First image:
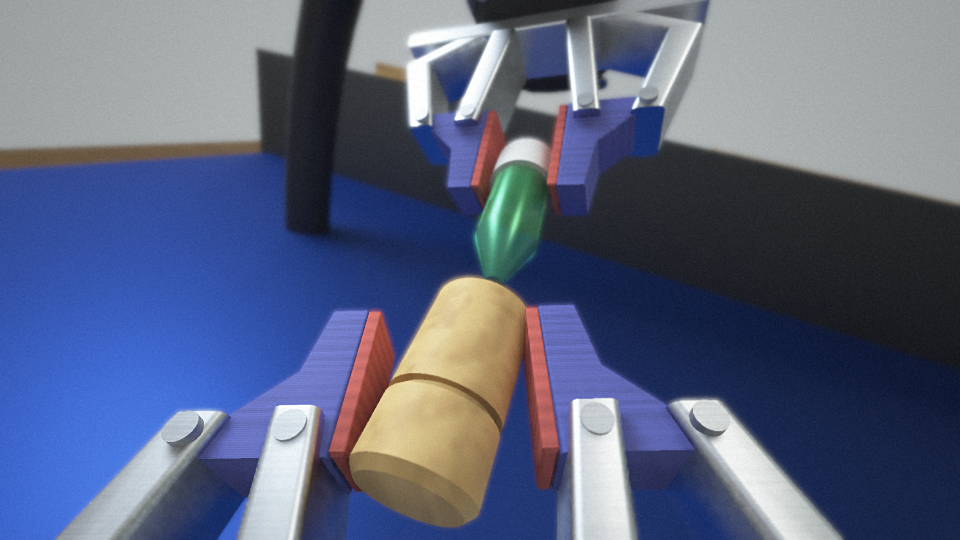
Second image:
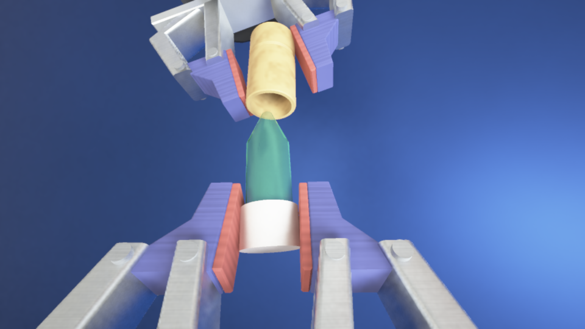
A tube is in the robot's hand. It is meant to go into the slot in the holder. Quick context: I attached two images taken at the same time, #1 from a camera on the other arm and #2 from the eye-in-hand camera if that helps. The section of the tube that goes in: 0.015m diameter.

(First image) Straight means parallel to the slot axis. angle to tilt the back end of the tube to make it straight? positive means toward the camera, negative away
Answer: -1.7°

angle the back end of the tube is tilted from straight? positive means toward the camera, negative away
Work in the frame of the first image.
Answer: +1.7°

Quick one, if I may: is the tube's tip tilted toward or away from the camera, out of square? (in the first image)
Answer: Away

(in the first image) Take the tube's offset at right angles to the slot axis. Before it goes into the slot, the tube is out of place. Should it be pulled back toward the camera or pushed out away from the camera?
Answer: Pushed out

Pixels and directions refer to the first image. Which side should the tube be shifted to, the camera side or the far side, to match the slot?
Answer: The far side, 3.4 mm.

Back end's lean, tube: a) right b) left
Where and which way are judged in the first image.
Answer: b
